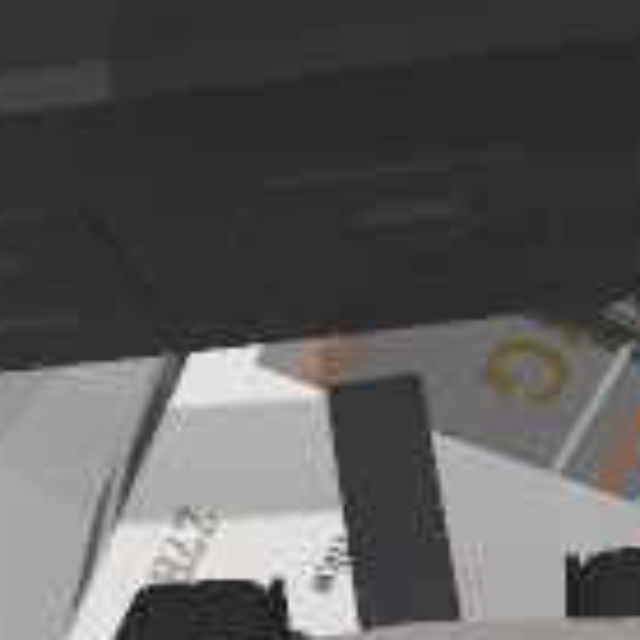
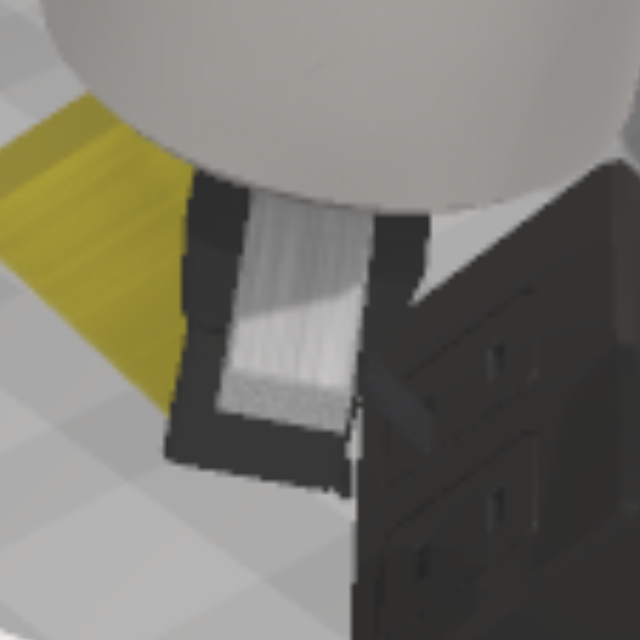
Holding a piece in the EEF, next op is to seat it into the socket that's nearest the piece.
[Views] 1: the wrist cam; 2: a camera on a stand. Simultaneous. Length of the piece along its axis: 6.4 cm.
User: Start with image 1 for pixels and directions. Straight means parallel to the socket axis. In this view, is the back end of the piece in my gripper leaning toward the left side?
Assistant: No

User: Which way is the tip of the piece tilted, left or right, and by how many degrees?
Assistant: Left, 2.8 degrees

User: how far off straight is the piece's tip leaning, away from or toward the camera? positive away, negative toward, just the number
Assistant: +5.0°

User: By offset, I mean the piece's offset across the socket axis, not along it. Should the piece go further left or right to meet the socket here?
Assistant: right

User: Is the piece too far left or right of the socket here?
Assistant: left
